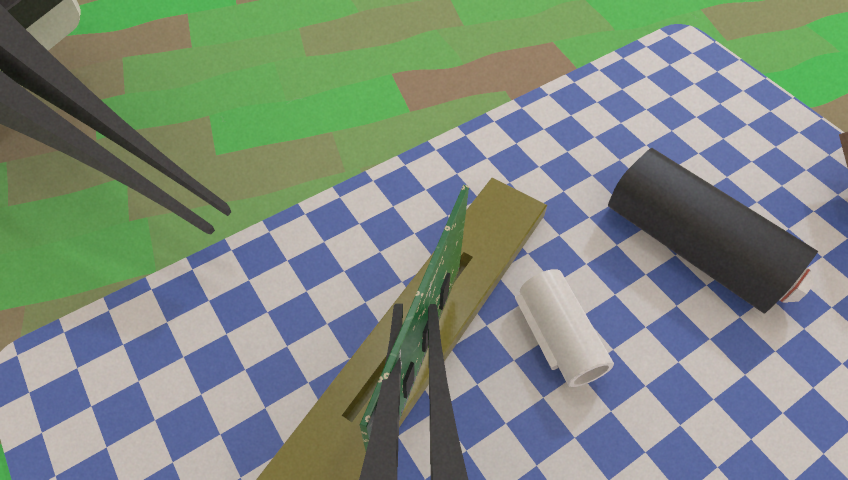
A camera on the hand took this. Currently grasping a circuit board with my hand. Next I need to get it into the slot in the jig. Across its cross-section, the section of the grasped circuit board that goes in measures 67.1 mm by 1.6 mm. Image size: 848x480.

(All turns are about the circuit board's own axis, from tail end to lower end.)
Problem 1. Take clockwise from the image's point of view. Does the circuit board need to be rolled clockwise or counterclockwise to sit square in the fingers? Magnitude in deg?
counterclockwise, 20°

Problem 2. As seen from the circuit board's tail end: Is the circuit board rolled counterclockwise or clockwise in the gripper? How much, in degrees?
clockwise, 20°

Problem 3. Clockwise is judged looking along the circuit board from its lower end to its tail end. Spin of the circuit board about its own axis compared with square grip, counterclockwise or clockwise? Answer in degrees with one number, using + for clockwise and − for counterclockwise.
-20

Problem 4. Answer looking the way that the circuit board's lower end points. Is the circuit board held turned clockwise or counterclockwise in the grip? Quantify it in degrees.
clockwise, 20°
